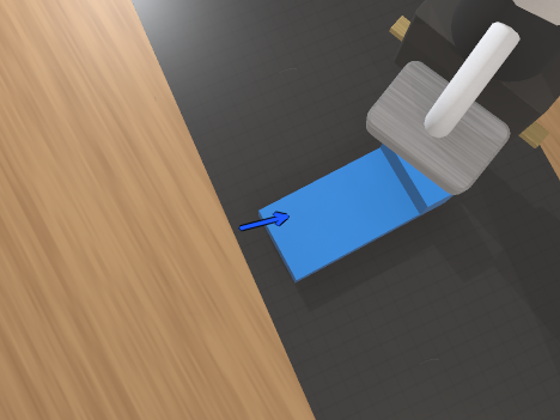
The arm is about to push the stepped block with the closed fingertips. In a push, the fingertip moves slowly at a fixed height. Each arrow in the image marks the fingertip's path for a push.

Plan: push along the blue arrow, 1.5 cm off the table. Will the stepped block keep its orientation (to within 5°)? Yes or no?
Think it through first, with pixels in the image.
The push goes from (241, 228) to (285, 216).
In the image, it goes mostly right.
The center of mass is at (367, 198).
The push's line passes through the center of mass.
Pushing right, through the center of mass, slides it with almost no turn.
Answer: Yes
